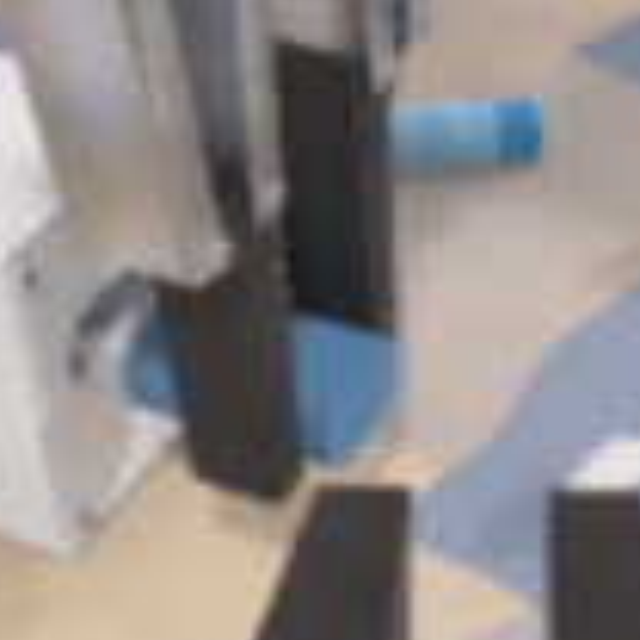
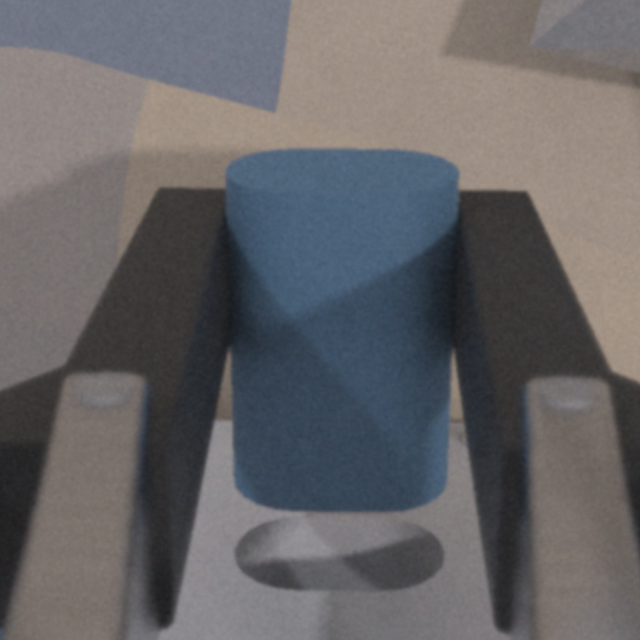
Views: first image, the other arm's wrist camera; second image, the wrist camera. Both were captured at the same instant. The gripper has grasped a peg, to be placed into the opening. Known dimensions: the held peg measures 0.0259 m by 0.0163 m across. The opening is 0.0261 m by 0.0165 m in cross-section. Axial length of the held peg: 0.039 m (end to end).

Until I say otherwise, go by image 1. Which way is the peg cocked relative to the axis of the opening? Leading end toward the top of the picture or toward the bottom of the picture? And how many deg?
0°
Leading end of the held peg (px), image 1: (163, 343)
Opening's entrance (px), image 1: (111, 327)
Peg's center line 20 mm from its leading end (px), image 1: (264, 374)
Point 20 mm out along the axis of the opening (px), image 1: (209, 357)
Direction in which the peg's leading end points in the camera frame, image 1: [-0.91, -0.30, 0.30]
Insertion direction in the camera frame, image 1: [-0.91, -0.30, 0.30]
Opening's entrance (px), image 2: (339, 552)
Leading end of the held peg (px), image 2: (340, 476)
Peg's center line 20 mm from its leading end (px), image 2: (341, 326)
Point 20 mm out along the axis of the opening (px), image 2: (340, 409)
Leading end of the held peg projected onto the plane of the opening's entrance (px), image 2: (340, 552)
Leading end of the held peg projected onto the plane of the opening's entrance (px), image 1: (111, 327)
